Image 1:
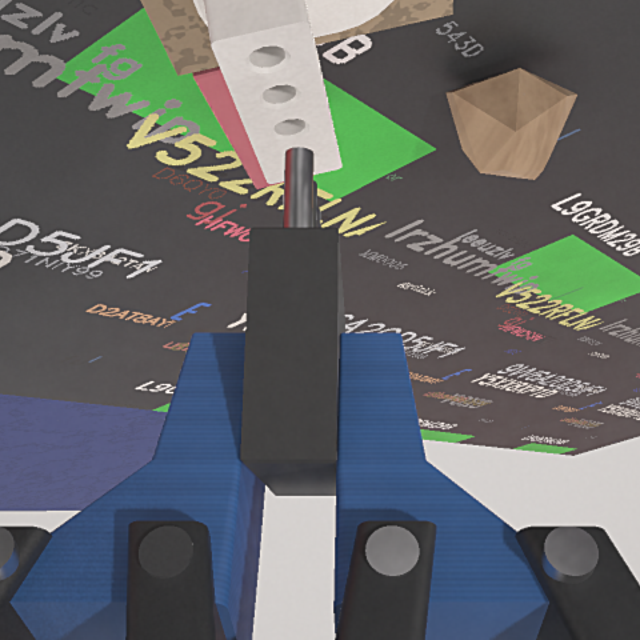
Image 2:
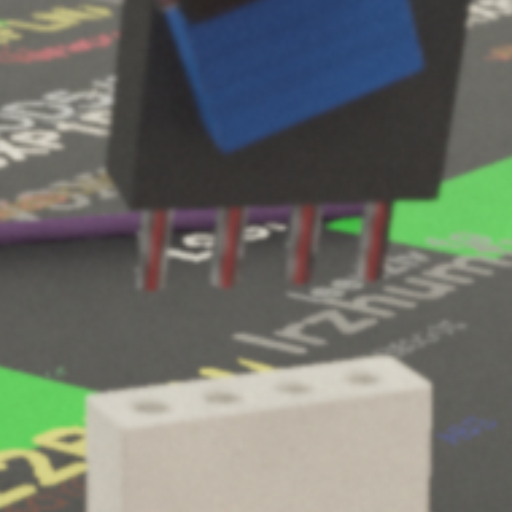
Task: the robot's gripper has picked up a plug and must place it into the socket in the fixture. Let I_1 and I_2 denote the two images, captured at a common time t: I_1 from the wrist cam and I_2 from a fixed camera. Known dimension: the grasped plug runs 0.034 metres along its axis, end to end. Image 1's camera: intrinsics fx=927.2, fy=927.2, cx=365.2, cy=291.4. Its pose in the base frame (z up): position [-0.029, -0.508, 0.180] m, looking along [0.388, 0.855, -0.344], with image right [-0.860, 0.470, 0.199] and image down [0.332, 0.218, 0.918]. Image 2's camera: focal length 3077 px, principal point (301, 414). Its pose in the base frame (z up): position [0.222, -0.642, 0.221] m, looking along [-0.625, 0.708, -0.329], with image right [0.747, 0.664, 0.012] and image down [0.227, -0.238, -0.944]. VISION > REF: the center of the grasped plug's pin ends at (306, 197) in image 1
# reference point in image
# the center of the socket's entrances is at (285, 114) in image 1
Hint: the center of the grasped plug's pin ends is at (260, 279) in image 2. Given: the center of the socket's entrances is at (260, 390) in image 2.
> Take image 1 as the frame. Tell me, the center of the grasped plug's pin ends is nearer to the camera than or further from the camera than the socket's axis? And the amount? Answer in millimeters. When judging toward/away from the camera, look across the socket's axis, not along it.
0 mm

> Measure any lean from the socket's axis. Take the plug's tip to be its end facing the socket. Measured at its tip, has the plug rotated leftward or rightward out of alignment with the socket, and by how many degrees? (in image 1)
Rightward, 11.6°

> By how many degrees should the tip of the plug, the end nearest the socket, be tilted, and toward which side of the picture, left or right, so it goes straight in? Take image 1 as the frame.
11.6° to the left

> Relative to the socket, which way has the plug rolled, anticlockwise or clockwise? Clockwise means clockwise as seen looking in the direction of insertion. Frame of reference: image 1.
Clockwise

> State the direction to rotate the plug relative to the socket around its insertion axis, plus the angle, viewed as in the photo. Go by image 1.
counterclockwise, 4.6°

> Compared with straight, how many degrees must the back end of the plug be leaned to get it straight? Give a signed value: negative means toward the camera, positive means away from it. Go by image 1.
-2.6°

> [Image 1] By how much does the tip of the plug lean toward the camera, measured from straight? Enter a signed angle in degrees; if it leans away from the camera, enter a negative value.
2.6°

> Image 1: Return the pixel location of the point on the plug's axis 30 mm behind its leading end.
(300, 444)

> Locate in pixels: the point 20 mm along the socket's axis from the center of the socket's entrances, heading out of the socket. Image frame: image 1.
(314, 257)

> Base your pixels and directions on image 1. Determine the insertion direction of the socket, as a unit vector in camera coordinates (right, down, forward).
[-0.20, -0.92, 0.34]

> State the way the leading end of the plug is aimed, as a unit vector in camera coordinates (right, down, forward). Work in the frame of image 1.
[0.00, -0.95, 0.30]

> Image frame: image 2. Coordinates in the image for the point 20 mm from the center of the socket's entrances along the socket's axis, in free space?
(261, 204)

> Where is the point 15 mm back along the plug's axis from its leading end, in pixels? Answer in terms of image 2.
(278, 146)

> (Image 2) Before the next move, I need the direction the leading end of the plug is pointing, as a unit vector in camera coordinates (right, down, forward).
[-0.13, 0.87, 0.48]

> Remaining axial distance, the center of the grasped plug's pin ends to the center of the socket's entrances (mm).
12 mm

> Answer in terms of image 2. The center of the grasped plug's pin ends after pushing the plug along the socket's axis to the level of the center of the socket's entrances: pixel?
(259, 389)

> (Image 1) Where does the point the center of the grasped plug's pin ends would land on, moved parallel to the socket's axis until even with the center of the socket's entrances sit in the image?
(289, 113)

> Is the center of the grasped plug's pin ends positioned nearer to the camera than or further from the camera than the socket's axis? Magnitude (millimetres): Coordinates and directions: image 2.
0 mm
